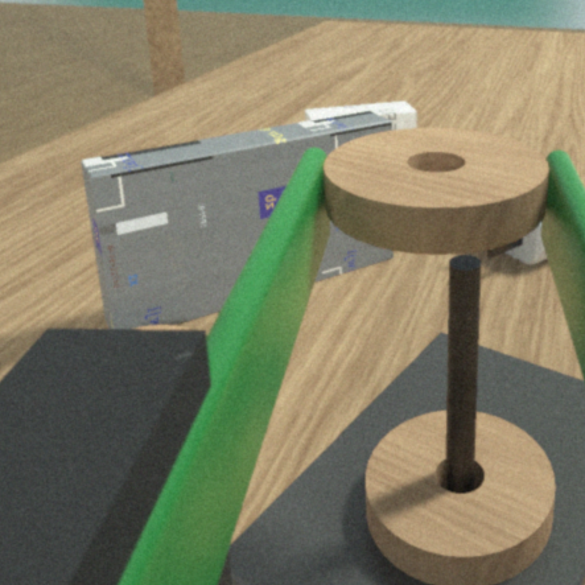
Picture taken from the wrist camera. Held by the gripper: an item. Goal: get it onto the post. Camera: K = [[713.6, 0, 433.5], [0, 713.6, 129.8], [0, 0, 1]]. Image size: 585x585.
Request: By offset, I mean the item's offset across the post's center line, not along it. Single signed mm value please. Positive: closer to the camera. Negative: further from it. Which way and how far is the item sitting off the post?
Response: 1.5
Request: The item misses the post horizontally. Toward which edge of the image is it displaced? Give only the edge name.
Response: left
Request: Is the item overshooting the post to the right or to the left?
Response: left
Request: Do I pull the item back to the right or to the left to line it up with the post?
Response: right
